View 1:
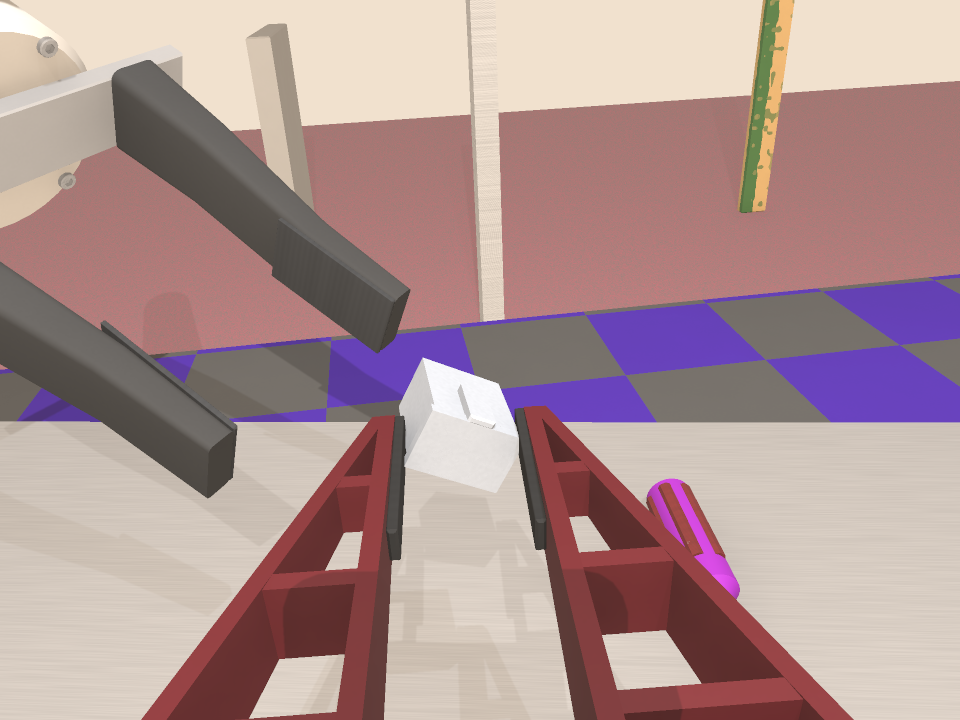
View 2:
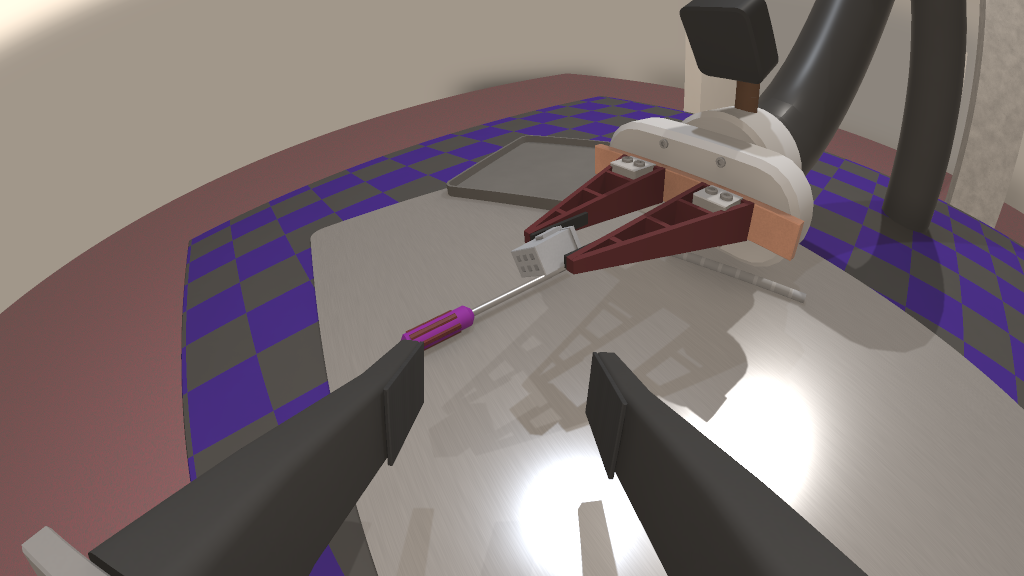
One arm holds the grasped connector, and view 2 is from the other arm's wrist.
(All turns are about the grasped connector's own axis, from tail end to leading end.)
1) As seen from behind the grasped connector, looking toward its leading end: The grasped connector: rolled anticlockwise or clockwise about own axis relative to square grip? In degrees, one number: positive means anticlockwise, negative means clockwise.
-28
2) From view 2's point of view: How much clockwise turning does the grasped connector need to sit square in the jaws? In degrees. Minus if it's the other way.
28
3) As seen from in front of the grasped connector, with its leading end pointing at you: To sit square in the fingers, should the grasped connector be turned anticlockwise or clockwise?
Clockwise
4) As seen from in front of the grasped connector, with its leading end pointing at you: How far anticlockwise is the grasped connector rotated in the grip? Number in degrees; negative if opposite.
28
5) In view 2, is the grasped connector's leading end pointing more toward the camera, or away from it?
Toward
